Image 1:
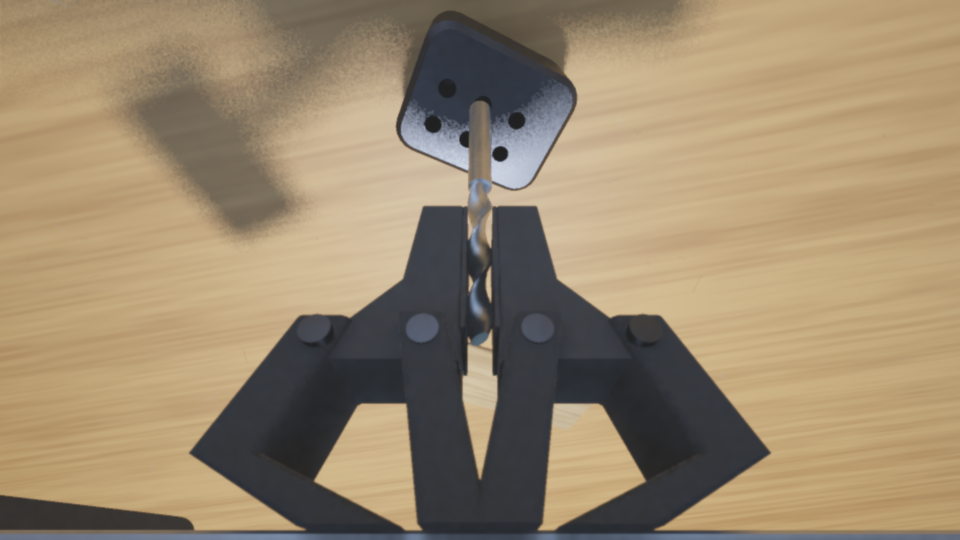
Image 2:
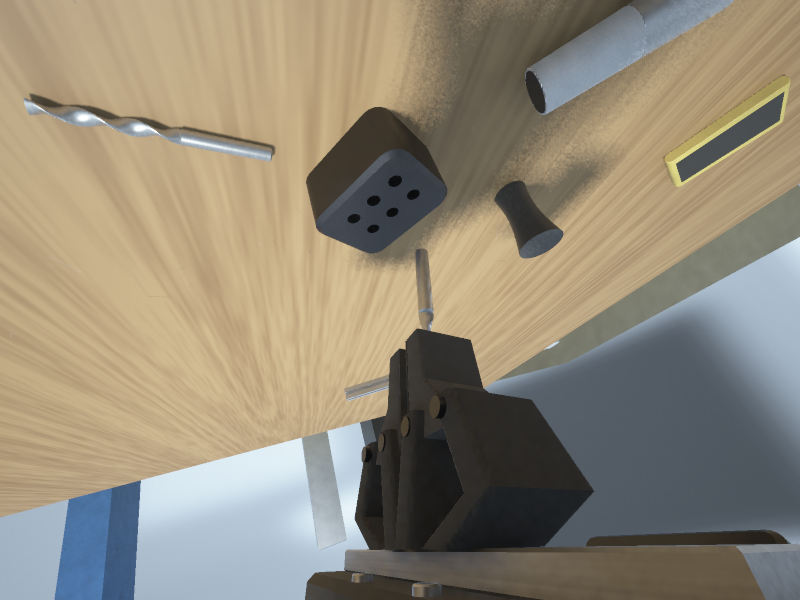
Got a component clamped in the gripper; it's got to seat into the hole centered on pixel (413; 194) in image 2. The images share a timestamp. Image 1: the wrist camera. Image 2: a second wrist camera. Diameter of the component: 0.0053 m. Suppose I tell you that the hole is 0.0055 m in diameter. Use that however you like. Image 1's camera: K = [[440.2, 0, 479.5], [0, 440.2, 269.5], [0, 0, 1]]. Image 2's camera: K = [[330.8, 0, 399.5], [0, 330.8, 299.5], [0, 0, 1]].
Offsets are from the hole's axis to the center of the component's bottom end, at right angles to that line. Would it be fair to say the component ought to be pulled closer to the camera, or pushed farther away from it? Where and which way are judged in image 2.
pulled

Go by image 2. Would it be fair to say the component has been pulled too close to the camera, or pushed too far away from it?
pushed

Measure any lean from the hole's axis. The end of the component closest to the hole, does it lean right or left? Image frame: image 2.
It leans right.

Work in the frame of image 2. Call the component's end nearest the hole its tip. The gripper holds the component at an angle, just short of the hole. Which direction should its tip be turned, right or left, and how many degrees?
Left, 12 degrees

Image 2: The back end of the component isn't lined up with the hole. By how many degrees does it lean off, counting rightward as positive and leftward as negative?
-12°

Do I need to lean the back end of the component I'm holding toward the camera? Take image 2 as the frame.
No.

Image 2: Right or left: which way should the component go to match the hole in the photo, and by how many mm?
Right, 5.8 mm
